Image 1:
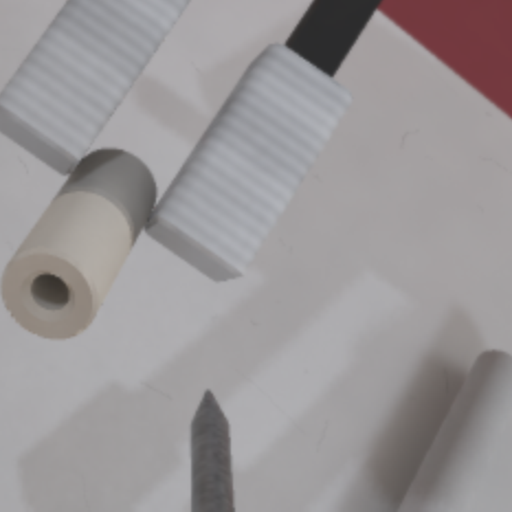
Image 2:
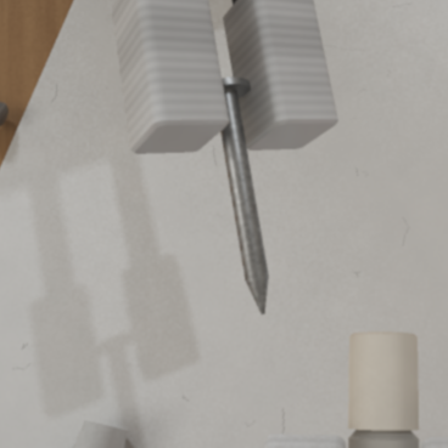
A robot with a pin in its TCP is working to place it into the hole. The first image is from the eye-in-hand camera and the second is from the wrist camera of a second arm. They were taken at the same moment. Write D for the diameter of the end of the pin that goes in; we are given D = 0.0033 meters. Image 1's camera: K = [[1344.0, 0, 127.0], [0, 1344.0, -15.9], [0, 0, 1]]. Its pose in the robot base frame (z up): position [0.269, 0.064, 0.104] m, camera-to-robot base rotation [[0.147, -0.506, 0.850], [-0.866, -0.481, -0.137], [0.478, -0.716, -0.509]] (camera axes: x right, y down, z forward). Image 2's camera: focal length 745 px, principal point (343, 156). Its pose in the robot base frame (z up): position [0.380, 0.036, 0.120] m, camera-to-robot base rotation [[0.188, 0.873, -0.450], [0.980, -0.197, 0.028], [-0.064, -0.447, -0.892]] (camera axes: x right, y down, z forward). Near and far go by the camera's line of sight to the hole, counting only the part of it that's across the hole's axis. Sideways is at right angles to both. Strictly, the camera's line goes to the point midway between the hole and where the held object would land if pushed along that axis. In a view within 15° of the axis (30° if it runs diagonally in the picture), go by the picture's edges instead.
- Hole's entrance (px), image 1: (47, 296)
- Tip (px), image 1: (208, 391)
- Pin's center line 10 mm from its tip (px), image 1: (211, 467)
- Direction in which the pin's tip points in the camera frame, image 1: [0.03, -0.32, 0.95]
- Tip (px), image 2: (263, 314)
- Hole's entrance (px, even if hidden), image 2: (383, 334)
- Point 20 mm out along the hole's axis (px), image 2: (383, 192)
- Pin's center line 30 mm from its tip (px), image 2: (227, 105)
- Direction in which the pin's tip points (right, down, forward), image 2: [0.19, 0.96, -0.22]
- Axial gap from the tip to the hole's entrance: 2.2 mm
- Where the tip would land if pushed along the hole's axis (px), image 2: (262, 331)
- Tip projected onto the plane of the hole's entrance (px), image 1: (213, 377)
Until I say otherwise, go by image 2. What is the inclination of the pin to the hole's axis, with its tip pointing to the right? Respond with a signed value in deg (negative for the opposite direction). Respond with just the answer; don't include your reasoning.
12
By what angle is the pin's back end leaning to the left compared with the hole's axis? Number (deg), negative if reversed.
12
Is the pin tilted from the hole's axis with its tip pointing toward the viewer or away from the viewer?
Away
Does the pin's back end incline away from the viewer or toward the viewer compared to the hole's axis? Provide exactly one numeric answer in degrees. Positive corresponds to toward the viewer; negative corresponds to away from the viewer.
5
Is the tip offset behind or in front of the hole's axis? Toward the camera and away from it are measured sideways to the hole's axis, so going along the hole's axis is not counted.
In front
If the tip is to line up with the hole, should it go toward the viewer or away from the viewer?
Away
